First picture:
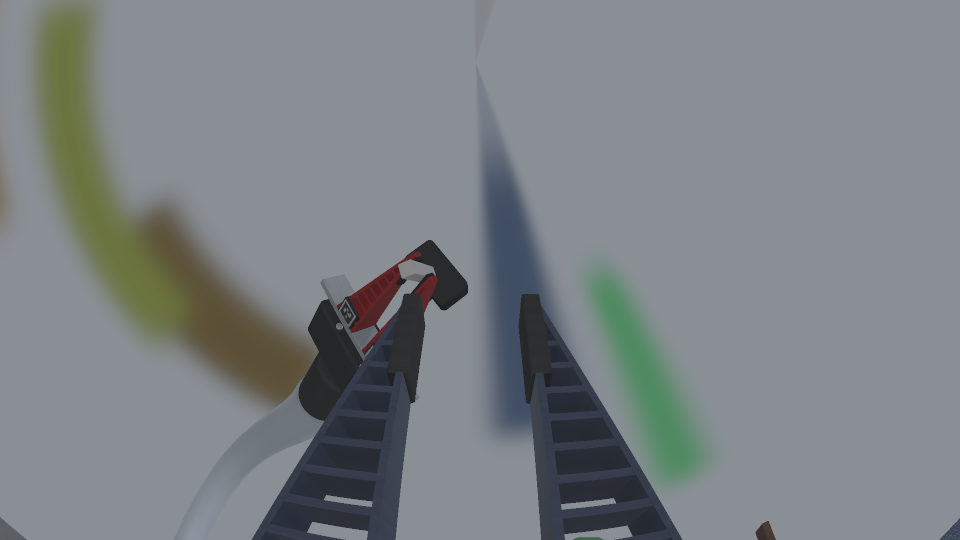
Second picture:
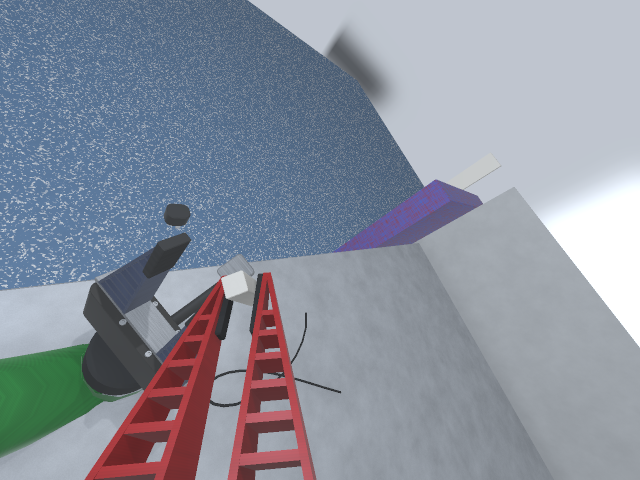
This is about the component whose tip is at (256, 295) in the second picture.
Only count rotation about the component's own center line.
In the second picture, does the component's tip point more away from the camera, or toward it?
away
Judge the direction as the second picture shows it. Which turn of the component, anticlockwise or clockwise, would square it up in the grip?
clockwise
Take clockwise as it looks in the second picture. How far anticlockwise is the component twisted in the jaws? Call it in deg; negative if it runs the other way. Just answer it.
17
